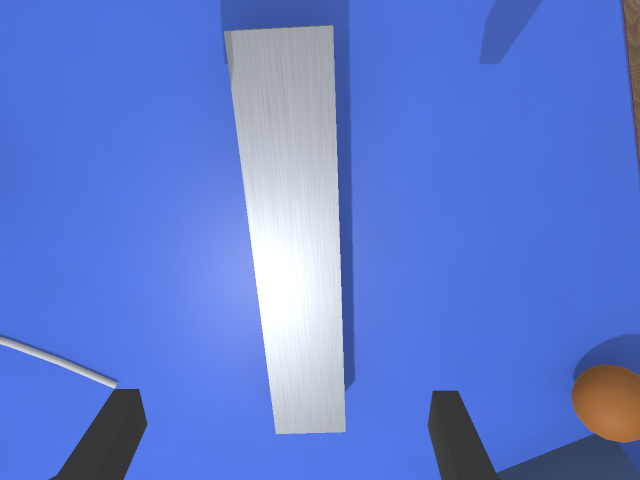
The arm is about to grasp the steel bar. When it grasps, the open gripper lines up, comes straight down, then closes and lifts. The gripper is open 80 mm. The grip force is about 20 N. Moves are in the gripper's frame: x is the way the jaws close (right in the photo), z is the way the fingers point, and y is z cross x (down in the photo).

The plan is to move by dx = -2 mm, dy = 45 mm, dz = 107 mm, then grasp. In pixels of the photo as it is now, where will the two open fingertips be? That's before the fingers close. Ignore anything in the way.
(226, 314) and (375, 315)

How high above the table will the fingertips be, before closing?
11 mm

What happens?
It swings in the fingers, since they grip too far from its center of mass.

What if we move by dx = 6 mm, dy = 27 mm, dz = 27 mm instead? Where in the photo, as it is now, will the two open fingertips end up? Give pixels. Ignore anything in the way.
(199, 405) and (421, 406)

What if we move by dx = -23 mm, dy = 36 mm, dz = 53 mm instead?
(148, 371) and (338, 372)

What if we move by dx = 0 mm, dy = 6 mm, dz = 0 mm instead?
(147, 422) and (427, 424)

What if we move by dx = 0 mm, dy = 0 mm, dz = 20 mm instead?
(165, 359) and (416, 360)

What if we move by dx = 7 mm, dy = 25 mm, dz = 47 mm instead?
(214, 360) and (415, 361)
